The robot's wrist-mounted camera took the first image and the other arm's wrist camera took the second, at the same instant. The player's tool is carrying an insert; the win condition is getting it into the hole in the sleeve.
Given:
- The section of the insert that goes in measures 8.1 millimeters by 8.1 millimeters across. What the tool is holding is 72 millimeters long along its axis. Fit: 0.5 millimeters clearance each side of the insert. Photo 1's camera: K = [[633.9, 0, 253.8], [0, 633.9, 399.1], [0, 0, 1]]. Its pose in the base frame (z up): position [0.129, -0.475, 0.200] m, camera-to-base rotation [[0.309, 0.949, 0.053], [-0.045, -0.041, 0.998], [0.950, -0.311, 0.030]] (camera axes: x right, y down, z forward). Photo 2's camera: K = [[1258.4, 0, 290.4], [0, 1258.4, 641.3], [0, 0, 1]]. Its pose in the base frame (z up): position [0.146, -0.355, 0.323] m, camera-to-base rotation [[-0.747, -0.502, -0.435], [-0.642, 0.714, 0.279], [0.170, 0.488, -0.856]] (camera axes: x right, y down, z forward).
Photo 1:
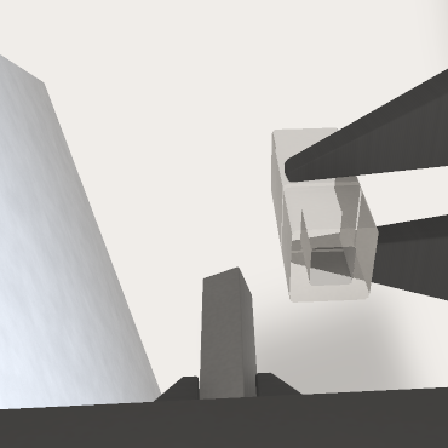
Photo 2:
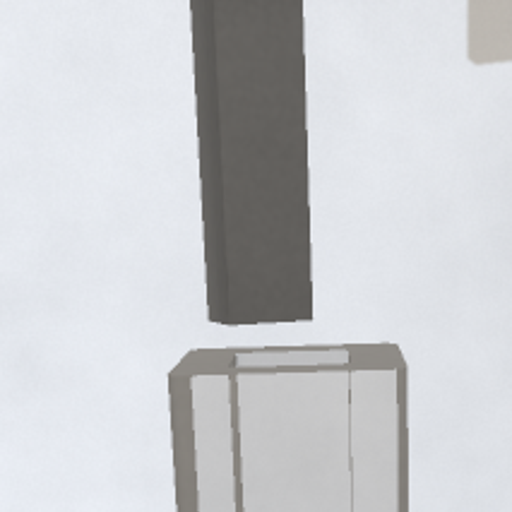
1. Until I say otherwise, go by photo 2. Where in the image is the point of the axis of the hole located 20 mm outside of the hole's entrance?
(281, 78)
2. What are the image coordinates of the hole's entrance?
(290, 358)
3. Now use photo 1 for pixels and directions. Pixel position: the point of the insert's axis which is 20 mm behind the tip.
(228, 349)
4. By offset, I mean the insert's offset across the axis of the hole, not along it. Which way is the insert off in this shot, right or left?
It's off to the left.
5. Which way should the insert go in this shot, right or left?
It should go right.
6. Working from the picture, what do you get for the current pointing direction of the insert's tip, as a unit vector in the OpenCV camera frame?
[-0.04, -0.70, 0.71]
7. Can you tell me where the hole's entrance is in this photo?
(332, 266)
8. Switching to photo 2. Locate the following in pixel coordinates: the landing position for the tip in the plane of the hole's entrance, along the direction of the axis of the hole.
(260, 331)
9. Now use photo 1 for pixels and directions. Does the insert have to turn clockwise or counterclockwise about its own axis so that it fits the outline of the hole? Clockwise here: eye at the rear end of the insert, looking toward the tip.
clockwise
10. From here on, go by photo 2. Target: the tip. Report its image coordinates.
(259, 320)
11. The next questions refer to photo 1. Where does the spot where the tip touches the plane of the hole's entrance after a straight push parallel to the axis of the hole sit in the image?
(227, 285)
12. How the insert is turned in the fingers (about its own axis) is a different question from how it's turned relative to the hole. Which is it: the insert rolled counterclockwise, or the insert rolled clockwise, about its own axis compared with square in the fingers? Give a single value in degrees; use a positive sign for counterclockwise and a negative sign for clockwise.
20
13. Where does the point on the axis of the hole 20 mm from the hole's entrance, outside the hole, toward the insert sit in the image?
(348, 325)
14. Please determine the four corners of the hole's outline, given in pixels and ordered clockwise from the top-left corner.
(311, 248), (356, 246), (351, 284), (309, 286)
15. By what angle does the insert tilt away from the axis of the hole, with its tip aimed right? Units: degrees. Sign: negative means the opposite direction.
1
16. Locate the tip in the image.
(227, 288)
